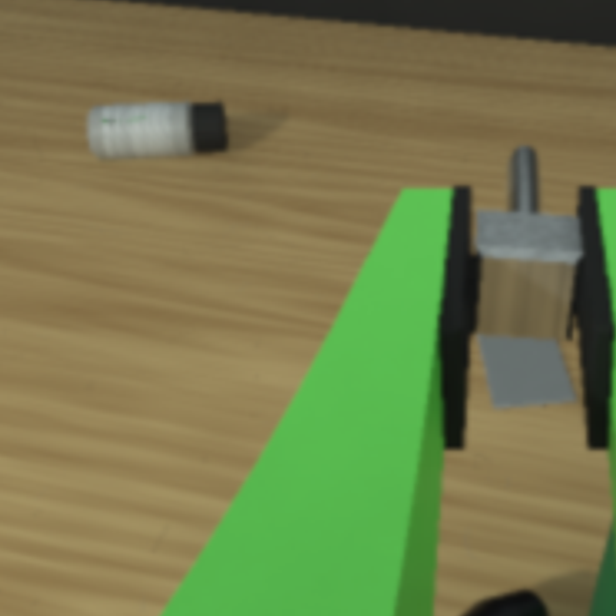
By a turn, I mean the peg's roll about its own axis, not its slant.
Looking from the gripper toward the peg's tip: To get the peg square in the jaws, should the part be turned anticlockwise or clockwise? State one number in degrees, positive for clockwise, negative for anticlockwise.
-5
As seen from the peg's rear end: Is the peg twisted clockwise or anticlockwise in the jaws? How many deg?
Clockwise, 5 degrees
